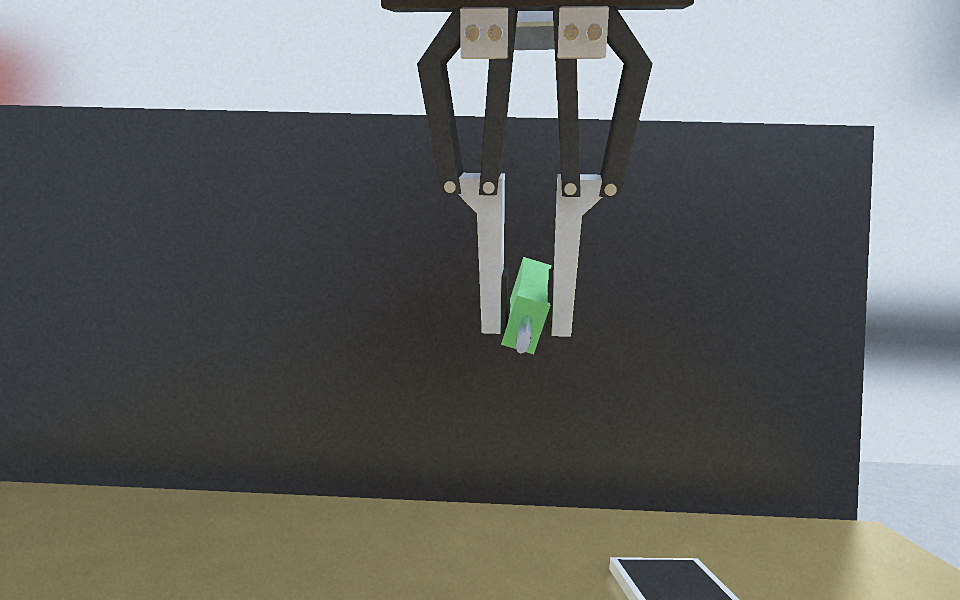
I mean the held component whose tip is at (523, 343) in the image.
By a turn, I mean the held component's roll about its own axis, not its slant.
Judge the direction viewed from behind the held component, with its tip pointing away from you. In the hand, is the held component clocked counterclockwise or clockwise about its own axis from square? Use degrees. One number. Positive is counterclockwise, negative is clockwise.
16
